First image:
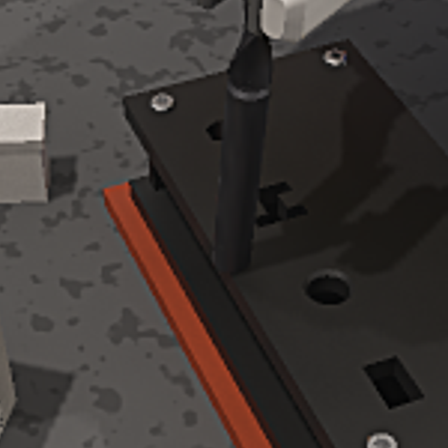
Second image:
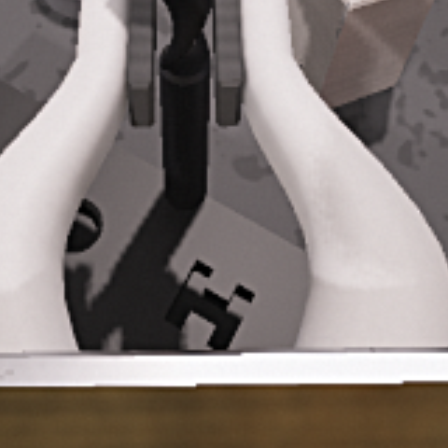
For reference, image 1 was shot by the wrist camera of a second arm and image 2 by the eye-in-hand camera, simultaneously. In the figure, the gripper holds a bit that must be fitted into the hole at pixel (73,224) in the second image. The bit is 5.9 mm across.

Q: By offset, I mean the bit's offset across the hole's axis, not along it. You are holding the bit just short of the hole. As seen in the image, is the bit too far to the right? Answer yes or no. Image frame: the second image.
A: Yes
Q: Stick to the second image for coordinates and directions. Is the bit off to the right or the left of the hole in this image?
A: The right
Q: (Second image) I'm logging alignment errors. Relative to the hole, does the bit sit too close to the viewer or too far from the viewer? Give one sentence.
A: It sits too far from the viewer.
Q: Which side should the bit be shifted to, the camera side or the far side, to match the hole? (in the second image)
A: The camera side, 5.4 mm.
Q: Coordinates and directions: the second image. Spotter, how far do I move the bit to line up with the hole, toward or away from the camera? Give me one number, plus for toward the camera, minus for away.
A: +5.4 mm
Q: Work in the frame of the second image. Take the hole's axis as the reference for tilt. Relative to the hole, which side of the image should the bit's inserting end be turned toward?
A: Left
